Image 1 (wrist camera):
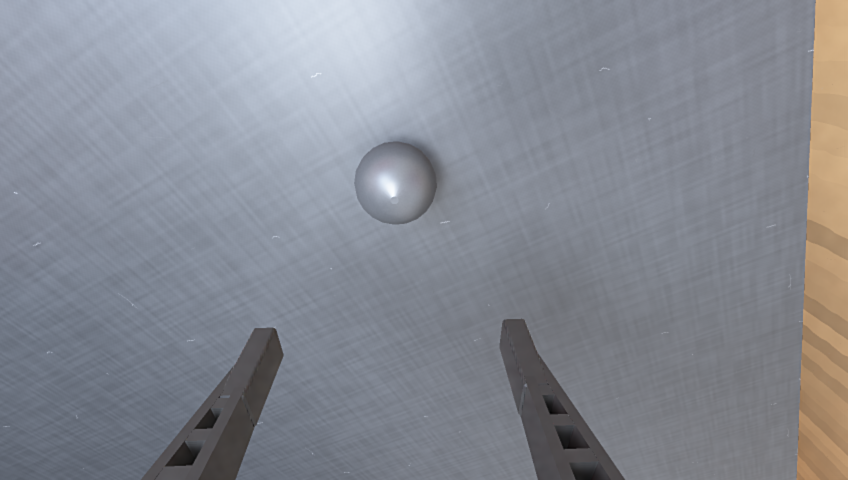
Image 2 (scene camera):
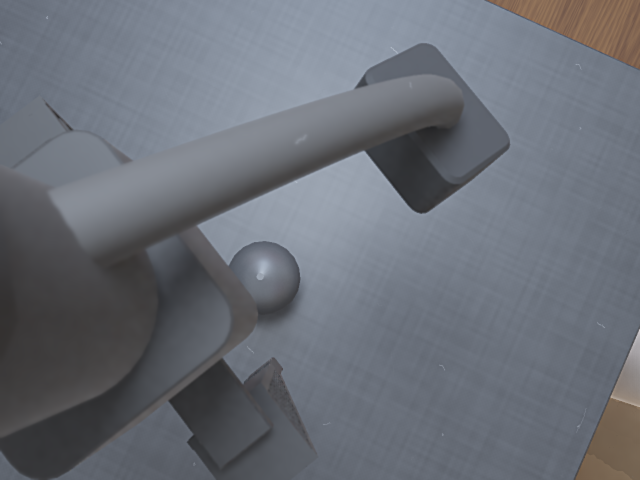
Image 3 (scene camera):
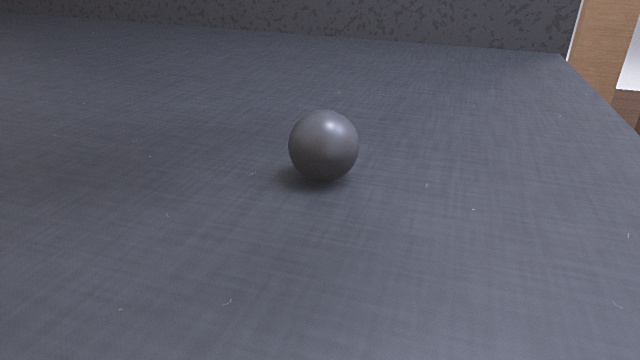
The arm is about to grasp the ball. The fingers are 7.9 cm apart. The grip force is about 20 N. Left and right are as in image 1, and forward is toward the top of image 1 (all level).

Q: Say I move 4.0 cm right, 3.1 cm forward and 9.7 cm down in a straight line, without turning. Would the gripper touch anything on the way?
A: Yes
